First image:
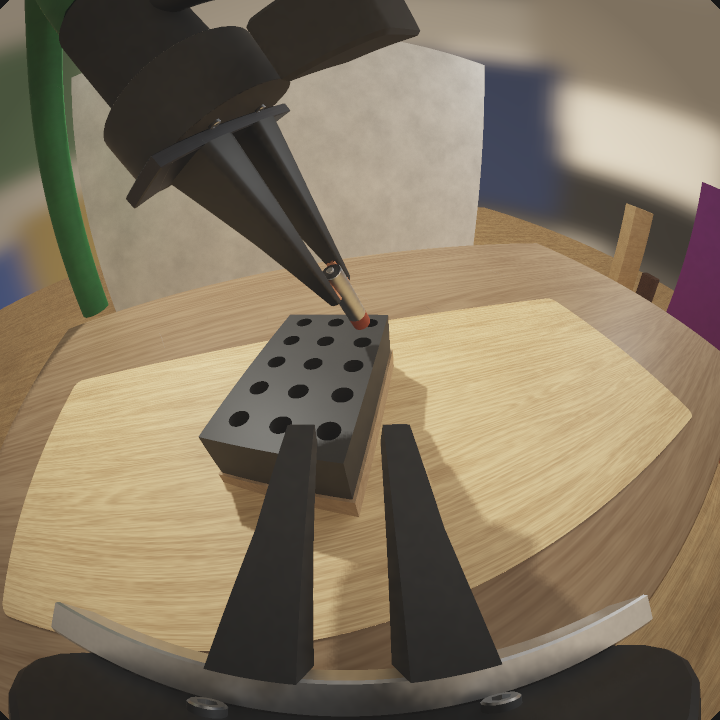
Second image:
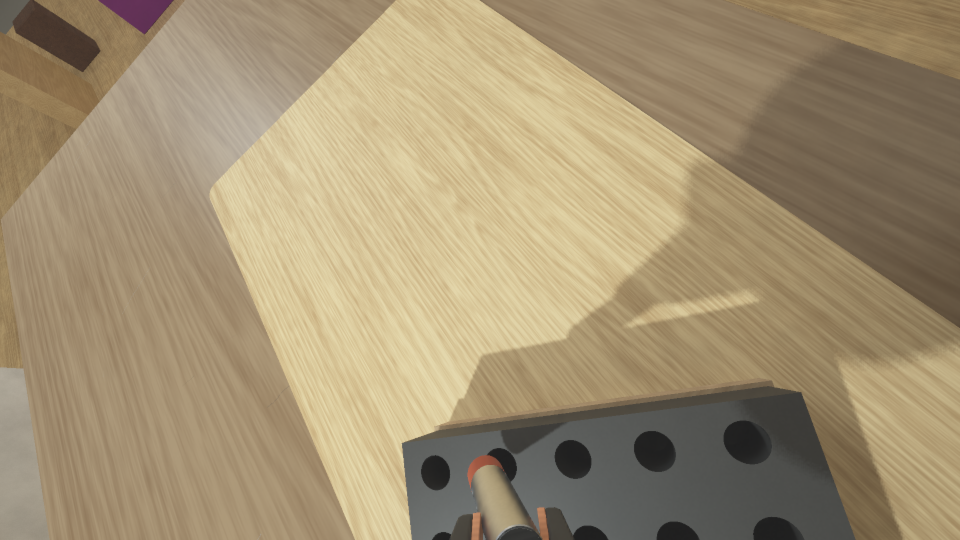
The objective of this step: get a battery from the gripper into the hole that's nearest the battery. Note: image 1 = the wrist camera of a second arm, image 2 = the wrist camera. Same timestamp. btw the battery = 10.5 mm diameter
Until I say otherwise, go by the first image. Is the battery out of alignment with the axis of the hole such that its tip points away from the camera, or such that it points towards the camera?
Away
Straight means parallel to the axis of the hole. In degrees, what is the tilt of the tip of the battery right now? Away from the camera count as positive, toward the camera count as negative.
+24°
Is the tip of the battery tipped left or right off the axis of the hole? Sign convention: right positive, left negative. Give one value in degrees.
16
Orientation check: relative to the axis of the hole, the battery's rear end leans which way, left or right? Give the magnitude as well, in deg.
Left, 16°
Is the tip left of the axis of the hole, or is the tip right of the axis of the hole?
Right
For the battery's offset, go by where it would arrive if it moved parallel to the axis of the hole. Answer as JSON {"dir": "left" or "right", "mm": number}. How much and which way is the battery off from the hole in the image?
{"dir": "right", "mm": 0.9}
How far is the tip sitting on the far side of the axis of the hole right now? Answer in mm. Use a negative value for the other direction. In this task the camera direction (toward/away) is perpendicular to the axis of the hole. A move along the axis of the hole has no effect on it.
0.1
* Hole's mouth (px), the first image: (362,342)
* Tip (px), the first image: (361,322)
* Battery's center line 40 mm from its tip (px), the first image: (334,277)
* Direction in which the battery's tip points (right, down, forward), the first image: [0.34, 0.46, 0.82]
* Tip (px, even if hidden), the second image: (485,473)
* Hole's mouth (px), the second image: (500,466)
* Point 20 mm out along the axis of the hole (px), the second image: (478,482)
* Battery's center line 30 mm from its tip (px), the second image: (505,520)
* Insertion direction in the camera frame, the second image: [0.37, 0.20, 0.91]
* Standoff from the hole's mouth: 13.3 mm
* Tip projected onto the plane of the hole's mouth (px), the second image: (498,463)
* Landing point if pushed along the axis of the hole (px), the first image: (363,342)
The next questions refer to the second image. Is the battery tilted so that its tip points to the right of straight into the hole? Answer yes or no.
no
